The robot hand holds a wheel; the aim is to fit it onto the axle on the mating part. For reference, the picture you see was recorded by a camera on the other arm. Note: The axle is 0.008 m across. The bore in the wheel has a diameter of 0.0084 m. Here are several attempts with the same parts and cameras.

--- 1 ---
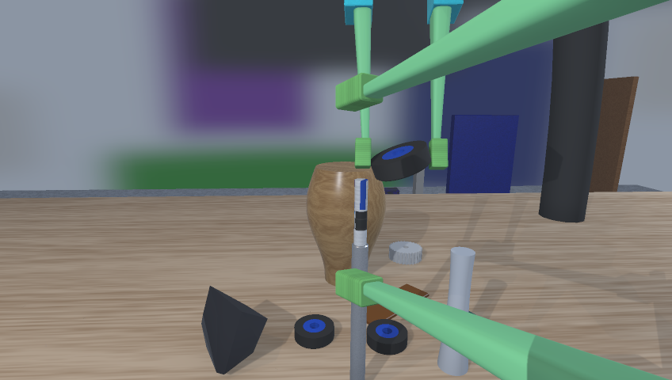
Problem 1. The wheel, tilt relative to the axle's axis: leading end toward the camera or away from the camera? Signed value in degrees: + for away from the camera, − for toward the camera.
8

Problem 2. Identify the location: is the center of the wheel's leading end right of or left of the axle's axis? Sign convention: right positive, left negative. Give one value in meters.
0.0243

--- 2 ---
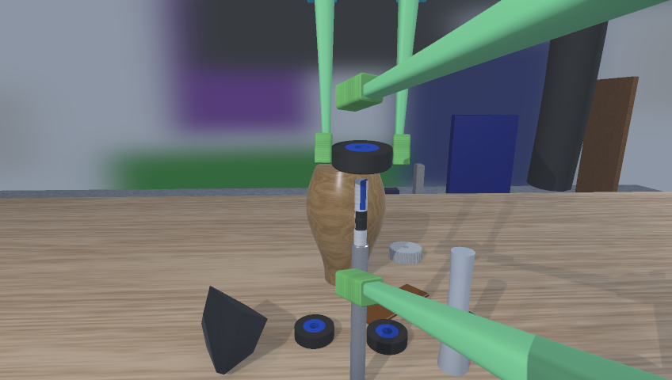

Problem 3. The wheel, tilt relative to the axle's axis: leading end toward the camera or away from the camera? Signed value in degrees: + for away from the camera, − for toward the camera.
8

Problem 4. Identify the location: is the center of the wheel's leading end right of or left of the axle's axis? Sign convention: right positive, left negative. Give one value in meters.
-0.0001

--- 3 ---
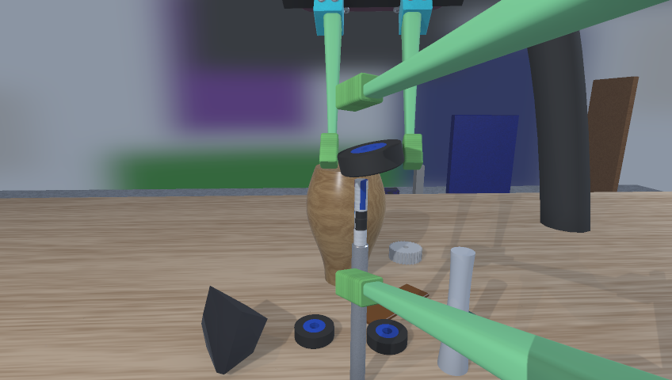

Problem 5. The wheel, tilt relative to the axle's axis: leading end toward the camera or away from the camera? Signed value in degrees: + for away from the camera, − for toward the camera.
4

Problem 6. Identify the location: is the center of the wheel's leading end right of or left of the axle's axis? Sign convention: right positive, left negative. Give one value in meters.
0.0061

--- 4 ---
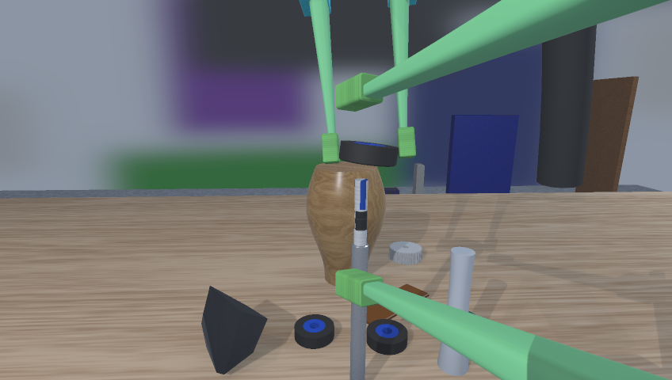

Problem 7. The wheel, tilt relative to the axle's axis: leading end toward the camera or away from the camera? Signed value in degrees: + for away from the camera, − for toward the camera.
-3

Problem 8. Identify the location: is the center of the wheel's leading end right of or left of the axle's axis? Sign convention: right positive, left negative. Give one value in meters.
0.0033
